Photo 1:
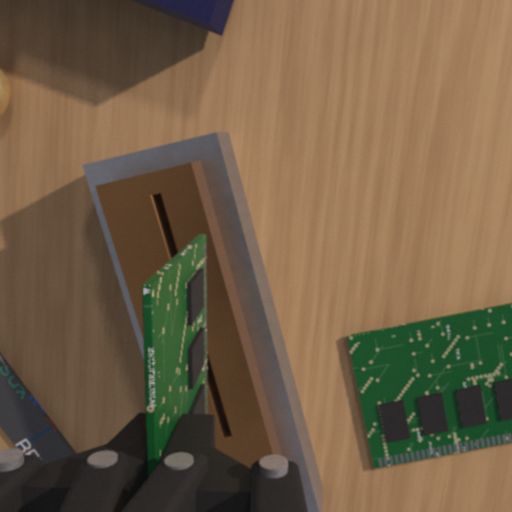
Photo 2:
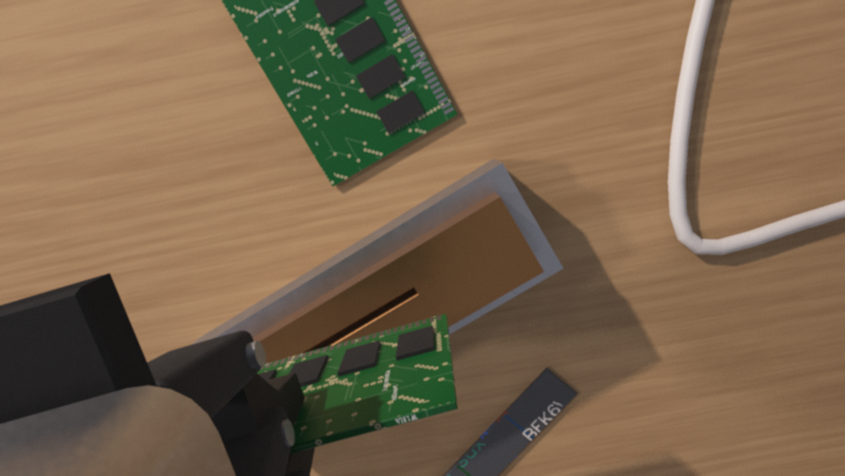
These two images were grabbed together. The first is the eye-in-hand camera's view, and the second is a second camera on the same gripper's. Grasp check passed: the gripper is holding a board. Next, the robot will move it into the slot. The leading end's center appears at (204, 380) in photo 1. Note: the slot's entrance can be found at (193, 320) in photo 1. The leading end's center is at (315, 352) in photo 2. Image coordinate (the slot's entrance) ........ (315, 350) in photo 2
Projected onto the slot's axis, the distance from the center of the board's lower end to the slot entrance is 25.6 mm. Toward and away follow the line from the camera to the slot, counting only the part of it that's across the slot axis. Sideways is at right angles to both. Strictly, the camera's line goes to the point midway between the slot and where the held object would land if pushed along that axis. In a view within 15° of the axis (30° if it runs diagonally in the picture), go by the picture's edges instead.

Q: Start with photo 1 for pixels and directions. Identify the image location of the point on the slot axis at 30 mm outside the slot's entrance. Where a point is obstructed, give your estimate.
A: (167, 357)
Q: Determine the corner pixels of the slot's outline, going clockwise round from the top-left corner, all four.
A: (152, 198), (161, 196), (231, 434), (223, 436)
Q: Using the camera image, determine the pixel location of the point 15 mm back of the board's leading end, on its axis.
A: (193, 405)
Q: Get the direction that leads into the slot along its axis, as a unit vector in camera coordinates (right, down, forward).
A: [-0.01, -0.20, 0.98]
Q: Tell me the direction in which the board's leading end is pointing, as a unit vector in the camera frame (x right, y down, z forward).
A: [-0.03, -0.19, 0.98]
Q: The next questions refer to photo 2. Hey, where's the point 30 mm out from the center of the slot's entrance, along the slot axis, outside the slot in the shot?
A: (295, 392)
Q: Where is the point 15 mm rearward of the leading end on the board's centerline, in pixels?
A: (303, 375)
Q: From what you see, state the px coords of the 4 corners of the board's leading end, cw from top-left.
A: (192, 383), (440, 314), (441, 320), (194, 389)
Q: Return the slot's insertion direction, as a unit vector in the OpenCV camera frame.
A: [0.00, -0.19, 0.98]
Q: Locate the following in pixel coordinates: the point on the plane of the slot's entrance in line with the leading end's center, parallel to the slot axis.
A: (329, 321)
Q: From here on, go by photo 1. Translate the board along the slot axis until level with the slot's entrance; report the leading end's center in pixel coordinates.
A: (220, 345)
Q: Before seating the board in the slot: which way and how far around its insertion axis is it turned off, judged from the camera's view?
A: clockwise 15°
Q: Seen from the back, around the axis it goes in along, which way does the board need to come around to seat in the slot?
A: Counterclockwise
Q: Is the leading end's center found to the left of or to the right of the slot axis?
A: right
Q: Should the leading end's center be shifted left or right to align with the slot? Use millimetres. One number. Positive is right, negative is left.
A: -10.5
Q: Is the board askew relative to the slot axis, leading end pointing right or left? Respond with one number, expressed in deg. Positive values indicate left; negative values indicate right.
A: 1
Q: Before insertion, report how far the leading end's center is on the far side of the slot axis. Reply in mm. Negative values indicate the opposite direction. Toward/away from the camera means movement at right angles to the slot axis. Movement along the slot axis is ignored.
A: 2.7
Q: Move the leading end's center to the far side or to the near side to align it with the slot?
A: near side
